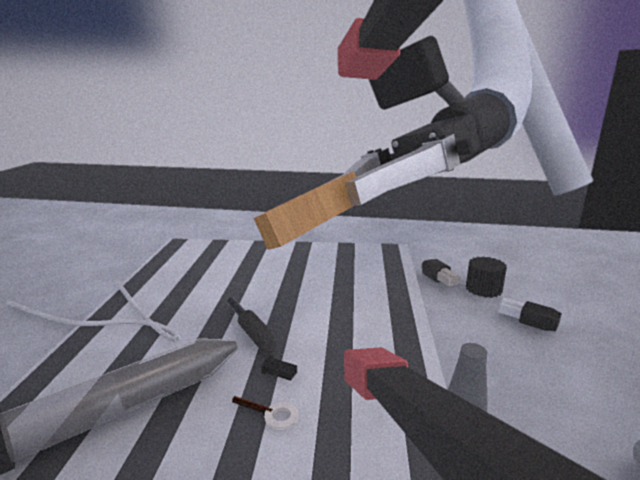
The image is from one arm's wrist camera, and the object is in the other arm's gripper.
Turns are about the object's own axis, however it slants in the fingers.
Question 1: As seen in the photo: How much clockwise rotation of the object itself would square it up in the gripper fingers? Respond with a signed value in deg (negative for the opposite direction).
9
